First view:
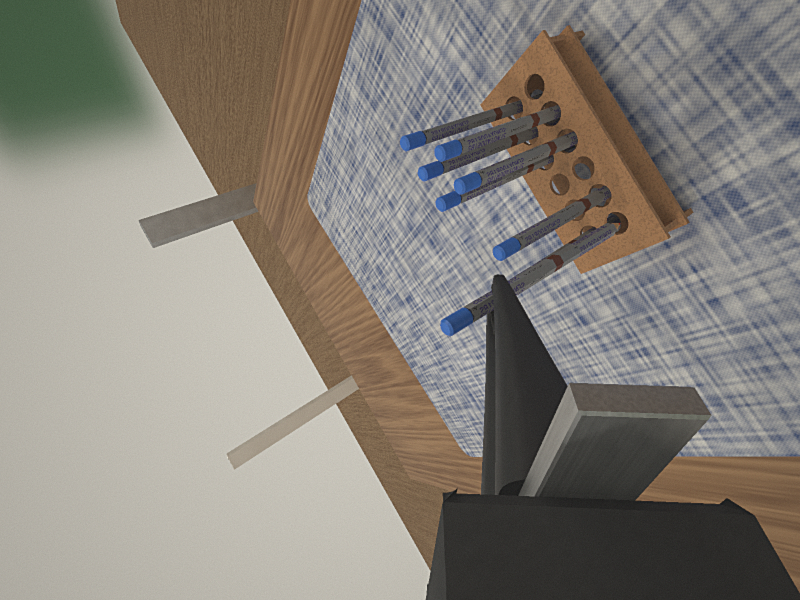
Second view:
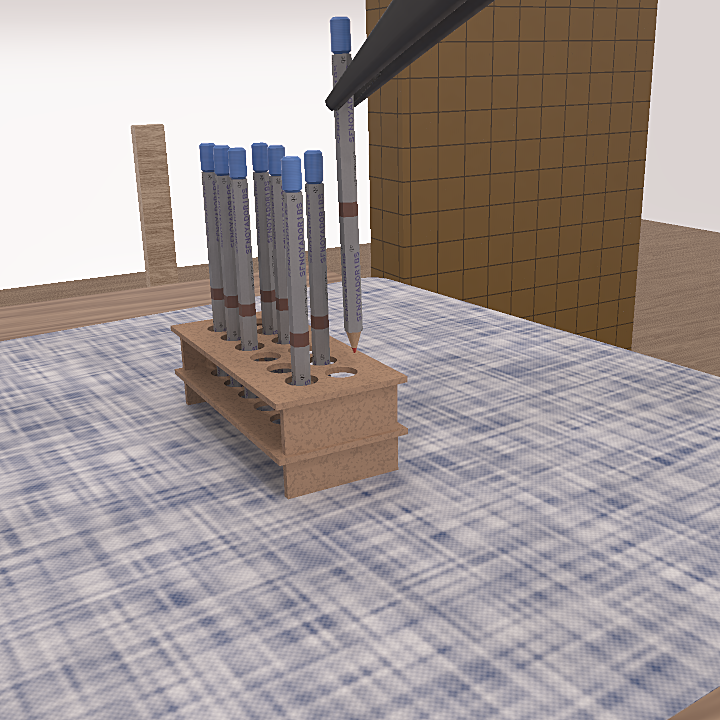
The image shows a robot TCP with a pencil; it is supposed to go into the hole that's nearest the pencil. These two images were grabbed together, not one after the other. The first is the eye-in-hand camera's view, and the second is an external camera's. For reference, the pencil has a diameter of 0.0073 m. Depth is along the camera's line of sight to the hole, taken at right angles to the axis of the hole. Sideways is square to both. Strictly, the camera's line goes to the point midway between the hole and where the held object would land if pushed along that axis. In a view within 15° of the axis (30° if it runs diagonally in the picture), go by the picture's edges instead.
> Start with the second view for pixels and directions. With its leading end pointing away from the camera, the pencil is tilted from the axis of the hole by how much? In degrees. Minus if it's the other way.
-1
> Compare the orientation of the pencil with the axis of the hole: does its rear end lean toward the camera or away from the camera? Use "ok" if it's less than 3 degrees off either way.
ok
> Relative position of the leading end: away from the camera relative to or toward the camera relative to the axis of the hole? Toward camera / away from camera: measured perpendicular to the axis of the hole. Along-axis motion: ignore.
away
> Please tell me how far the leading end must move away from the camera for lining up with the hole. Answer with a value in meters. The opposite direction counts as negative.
-0.003
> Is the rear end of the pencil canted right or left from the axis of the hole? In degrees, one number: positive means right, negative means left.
-1
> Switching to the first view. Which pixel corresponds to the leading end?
(619, 223)
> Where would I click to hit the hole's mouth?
(616, 223)
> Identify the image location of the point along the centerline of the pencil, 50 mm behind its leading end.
(562, 258)
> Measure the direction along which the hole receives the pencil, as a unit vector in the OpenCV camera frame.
[0.77, -0.43, 0.47]
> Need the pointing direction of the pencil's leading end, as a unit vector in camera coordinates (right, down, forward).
[0.78, -0.41, 0.47]
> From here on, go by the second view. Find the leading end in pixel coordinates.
(354, 352)
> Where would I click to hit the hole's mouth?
(341, 372)
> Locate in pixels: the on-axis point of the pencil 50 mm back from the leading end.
(349, 226)
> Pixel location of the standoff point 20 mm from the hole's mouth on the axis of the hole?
(339, 323)
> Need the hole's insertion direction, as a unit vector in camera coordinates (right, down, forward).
[0.02, 0.95, 0.31]
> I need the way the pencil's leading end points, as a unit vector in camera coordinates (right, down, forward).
[0.04, 0.95, 0.30]
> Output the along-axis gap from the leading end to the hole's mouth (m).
0.007 m
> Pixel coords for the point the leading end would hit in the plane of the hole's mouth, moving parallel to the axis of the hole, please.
(355, 369)
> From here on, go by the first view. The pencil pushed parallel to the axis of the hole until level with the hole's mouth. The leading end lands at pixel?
(626, 219)
